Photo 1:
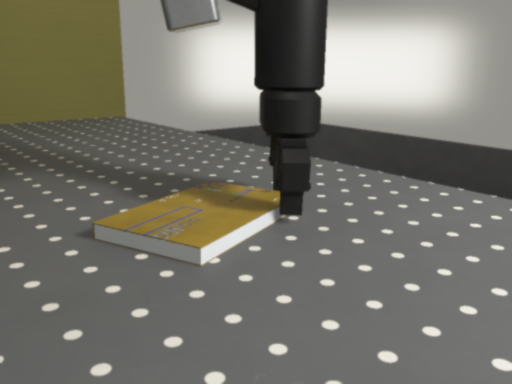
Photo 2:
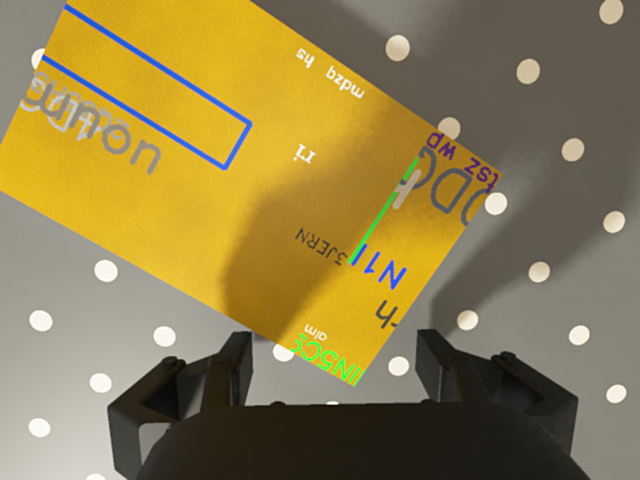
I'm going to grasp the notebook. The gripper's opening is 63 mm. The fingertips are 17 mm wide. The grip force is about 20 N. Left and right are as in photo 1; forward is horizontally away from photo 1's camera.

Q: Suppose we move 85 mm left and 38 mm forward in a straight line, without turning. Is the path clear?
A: No.
